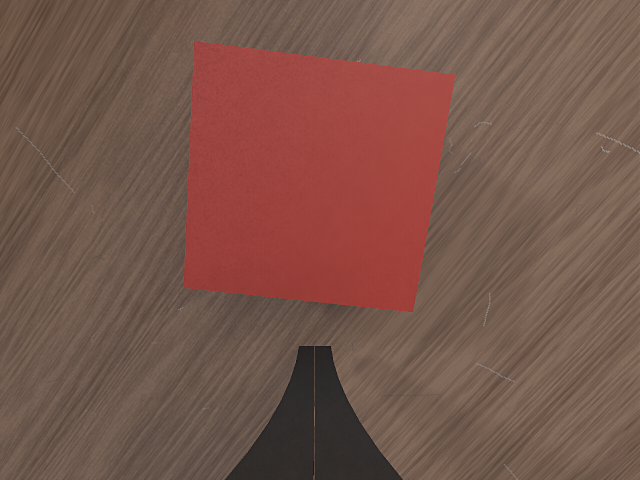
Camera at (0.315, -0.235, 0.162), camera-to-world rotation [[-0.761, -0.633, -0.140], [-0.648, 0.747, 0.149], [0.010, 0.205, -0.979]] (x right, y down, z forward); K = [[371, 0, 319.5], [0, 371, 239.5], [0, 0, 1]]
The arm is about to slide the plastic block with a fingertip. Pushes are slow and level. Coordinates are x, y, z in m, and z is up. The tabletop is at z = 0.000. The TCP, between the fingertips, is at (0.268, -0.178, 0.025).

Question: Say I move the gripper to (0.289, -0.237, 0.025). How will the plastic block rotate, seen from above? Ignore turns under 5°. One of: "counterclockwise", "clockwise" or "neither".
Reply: counterclockwise

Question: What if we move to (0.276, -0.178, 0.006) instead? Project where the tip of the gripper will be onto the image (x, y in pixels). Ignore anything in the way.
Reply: (301, 320)

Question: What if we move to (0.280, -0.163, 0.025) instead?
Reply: (267, 360)
